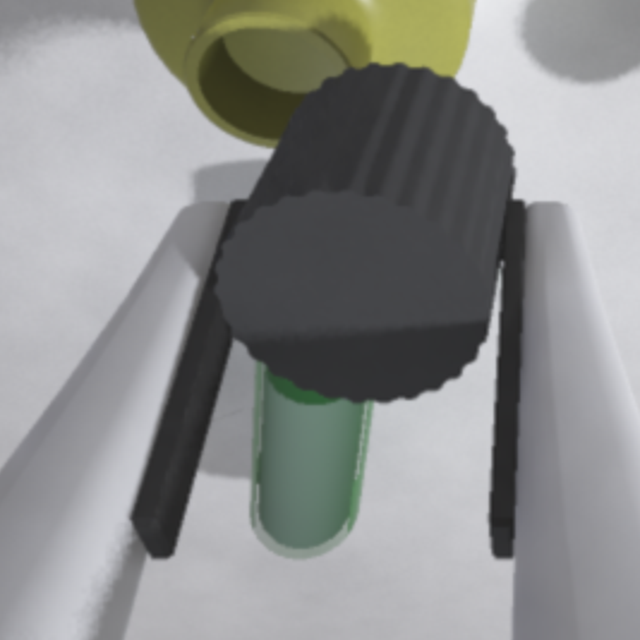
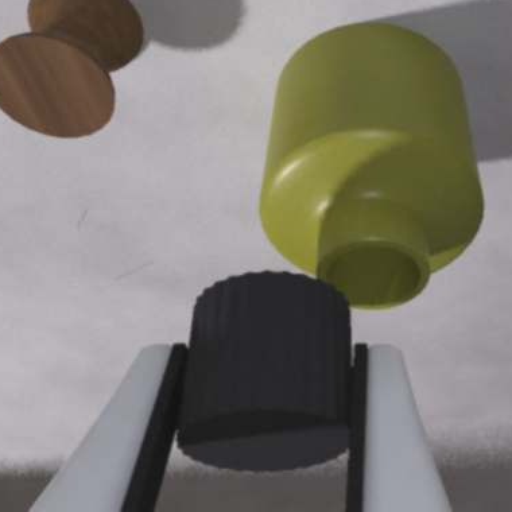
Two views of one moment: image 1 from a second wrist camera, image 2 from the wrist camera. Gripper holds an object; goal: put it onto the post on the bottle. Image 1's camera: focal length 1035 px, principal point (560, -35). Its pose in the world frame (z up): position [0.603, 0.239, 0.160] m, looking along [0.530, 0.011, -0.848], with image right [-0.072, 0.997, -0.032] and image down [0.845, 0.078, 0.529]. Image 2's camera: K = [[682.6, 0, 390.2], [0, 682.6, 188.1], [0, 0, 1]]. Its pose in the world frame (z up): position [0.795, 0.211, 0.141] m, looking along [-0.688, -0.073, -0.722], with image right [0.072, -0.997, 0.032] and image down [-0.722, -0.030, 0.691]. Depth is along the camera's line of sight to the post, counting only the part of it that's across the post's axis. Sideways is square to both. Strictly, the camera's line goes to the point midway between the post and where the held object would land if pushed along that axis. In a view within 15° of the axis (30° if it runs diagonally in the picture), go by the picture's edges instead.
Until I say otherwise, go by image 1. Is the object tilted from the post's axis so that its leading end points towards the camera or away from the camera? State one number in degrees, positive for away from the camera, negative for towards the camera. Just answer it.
5
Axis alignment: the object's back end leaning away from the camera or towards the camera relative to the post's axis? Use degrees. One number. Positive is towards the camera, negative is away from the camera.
5
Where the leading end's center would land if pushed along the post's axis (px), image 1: (413, 107)
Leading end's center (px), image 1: (401, 161)
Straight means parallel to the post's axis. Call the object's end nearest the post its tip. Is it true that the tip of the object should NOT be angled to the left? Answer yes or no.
no
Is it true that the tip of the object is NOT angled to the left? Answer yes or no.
yes
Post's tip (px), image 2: (373, 277)
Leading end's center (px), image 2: (273, 312)
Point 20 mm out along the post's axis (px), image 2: (374, 366)
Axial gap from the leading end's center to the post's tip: 10.2 mm
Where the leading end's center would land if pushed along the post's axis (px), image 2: (278, 269)
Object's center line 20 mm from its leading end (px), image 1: (361, 277)
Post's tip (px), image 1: (270, 85)
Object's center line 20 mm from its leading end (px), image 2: (268, 420)
